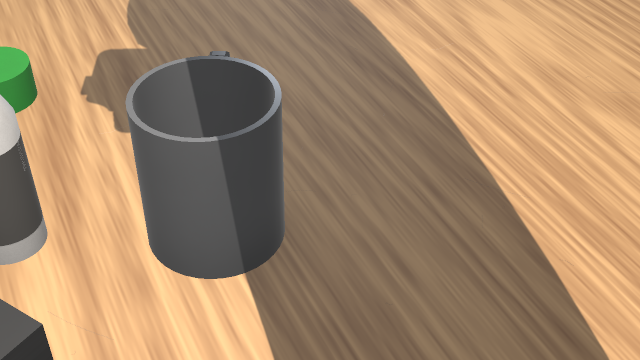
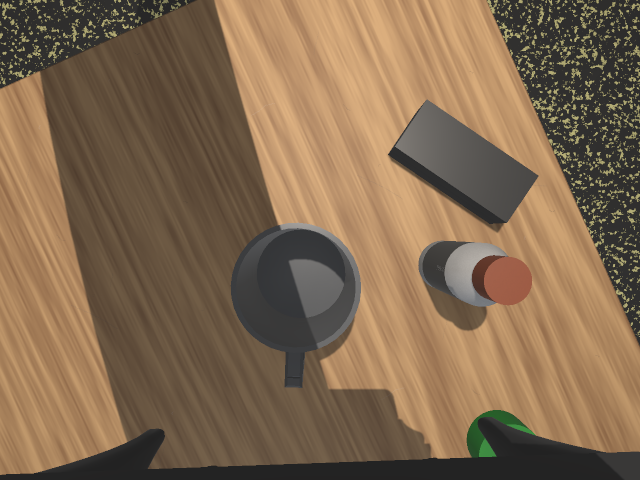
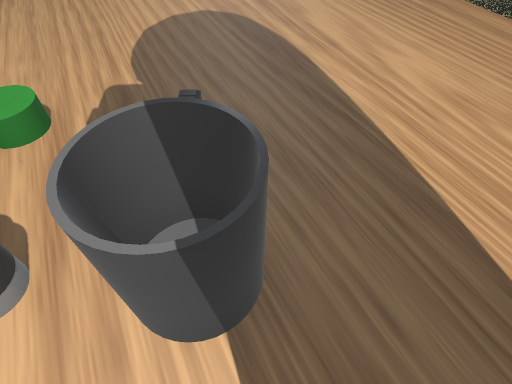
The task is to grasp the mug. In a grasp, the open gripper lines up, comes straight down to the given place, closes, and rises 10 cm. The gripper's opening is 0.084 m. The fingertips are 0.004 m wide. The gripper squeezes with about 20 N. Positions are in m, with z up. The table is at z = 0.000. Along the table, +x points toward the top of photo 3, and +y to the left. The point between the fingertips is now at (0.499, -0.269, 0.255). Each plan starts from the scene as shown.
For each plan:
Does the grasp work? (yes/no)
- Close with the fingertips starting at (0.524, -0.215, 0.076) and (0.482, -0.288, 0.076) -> yes
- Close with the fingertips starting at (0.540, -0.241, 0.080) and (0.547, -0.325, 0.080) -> yes
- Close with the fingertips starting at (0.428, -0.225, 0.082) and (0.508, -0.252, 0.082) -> no
